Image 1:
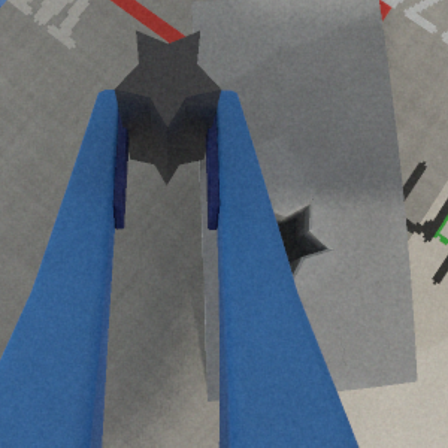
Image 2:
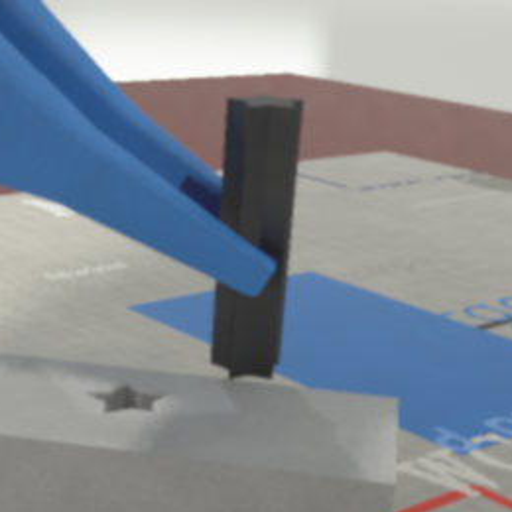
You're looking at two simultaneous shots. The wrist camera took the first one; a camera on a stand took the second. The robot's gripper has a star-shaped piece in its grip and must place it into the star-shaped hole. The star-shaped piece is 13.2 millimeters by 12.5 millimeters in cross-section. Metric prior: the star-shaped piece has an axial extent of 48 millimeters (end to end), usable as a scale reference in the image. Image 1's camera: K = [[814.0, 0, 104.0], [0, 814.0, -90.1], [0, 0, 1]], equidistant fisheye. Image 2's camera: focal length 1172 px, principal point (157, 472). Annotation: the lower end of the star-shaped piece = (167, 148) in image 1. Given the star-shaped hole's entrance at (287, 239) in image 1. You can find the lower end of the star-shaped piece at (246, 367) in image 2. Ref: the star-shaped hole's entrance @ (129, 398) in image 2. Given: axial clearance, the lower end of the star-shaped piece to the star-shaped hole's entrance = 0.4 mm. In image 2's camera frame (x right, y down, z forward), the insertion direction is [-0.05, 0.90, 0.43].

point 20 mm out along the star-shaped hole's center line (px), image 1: (301, 228)
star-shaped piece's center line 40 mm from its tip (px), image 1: (167, 90)
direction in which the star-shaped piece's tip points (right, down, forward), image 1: [0.07, 0.47, 0.88]
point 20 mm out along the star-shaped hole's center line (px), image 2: (133, 286)
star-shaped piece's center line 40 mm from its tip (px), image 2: (263, 151)
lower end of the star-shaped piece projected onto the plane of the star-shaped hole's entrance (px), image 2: (246, 370)
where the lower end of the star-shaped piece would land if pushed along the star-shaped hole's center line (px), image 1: (167, 148)
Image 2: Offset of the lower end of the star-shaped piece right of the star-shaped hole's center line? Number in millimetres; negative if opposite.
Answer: 20.7
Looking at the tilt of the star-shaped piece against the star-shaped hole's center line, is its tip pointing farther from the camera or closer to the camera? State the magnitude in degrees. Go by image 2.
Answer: farther, 2 deg
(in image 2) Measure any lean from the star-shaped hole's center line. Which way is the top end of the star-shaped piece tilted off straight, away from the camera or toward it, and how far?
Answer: Toward the camera, 2 degrees
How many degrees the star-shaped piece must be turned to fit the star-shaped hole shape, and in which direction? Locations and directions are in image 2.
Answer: 3° counterclockwise
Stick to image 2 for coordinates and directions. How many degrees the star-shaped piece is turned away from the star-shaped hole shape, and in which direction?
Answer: 3° clockwise
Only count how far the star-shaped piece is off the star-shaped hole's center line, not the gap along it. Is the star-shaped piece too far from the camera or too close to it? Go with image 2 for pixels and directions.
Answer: Too far from the camera, by 17.7 mm.
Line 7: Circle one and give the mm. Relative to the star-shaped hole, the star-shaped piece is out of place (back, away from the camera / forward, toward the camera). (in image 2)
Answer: Back, away from the camera, 17.7 mm
